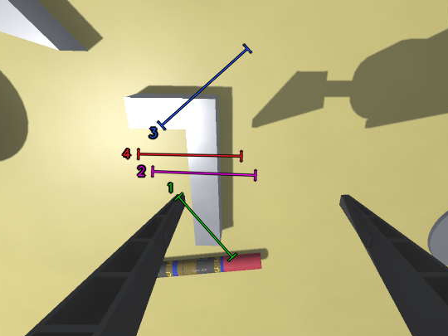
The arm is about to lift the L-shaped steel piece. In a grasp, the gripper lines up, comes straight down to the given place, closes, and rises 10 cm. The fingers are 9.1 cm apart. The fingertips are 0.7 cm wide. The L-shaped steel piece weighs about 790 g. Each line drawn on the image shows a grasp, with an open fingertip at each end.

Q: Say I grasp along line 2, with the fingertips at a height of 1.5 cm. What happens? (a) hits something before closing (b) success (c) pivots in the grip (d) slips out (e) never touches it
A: b
